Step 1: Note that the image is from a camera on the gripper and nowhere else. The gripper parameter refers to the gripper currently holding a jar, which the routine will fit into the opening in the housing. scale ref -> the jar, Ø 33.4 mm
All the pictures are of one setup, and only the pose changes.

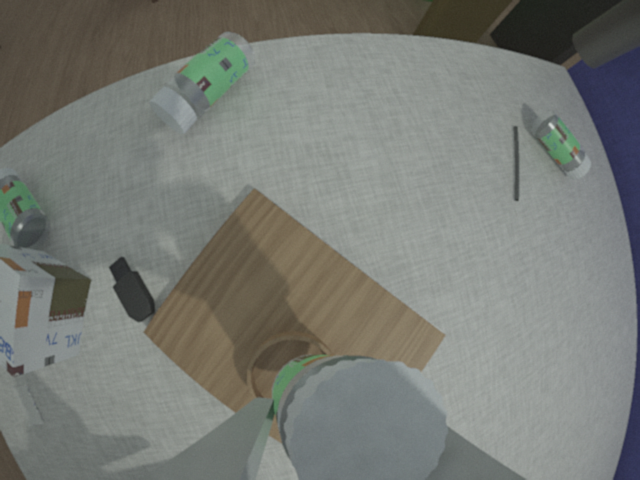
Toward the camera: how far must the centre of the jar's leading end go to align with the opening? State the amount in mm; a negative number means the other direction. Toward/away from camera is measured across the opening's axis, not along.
-0.2
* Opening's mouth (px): [293, 380]
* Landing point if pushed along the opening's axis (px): [310, 380]

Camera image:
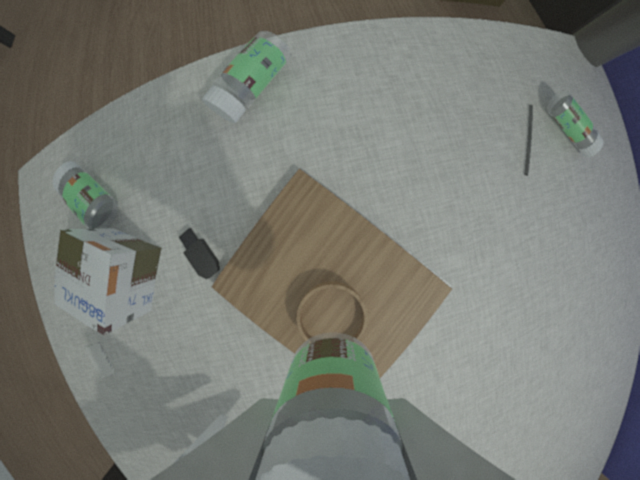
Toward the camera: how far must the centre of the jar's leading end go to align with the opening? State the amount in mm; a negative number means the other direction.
2.5
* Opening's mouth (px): [332, 319]
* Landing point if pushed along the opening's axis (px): [332, 323]

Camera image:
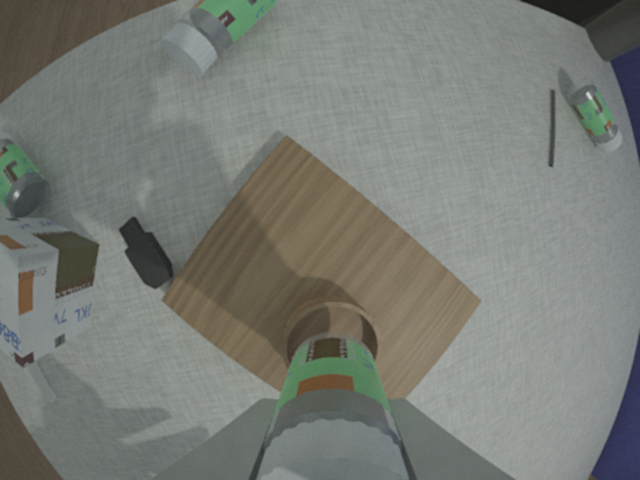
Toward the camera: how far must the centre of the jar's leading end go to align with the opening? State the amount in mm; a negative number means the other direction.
2.4
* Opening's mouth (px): [333, 350]
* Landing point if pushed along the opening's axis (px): [329, 356]

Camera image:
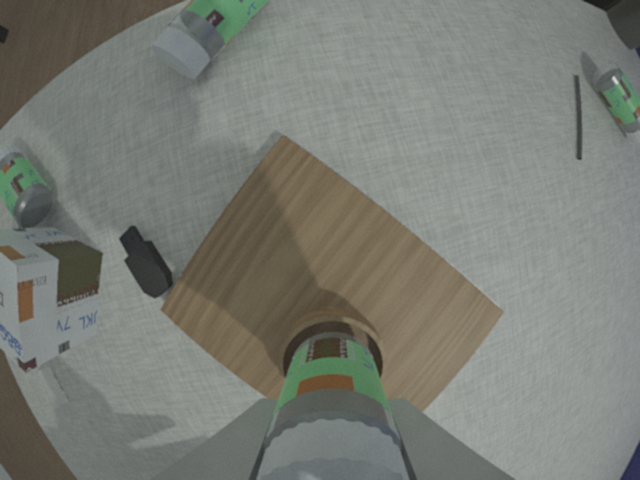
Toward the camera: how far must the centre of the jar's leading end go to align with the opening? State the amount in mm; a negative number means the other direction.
0.0
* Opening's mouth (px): [332, 368]
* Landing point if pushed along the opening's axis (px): [332, 368]

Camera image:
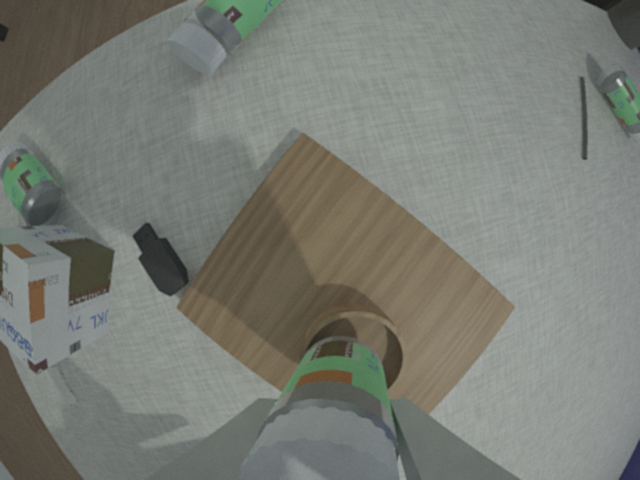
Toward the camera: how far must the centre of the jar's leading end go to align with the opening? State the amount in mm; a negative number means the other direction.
2.7
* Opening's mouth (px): [354, 362]
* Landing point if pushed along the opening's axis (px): [341, 370]

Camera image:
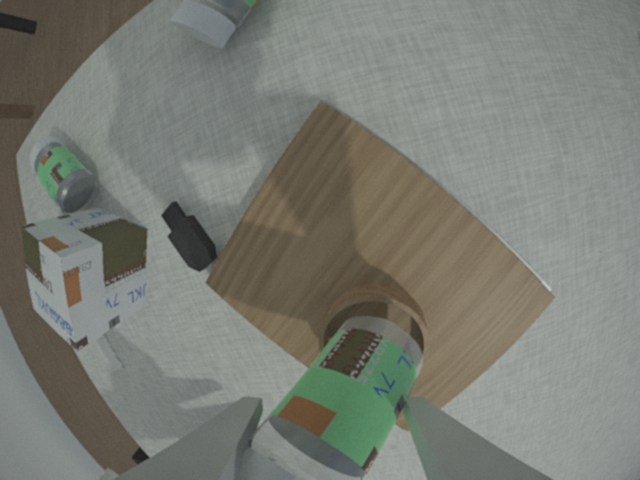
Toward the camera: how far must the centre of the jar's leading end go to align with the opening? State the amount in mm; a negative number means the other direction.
-5.4
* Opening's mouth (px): [373, 347]
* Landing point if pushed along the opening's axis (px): [382, 336]

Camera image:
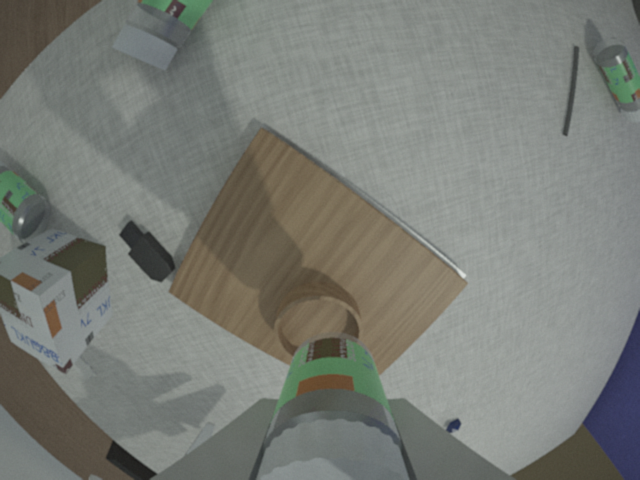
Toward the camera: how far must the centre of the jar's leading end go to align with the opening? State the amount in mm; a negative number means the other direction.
-4.9
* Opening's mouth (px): [318, 334]
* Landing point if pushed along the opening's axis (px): [330, 326]

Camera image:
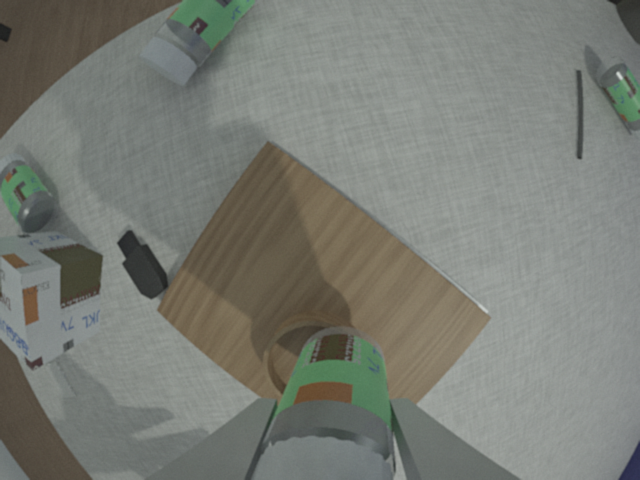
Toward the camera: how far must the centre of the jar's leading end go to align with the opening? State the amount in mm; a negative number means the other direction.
-7.6
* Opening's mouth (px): [314, 369]
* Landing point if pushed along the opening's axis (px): [342, 356]
